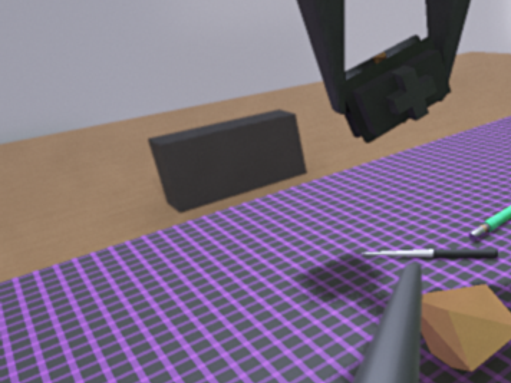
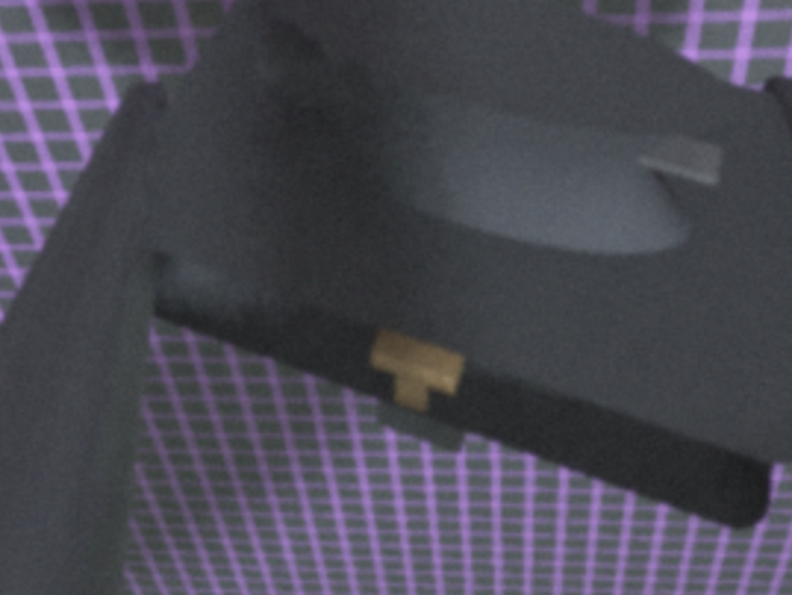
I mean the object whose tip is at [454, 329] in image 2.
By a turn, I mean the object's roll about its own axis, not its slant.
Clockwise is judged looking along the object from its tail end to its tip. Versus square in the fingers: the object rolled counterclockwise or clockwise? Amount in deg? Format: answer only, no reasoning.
clockwise, 21 degrees
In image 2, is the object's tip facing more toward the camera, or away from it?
away
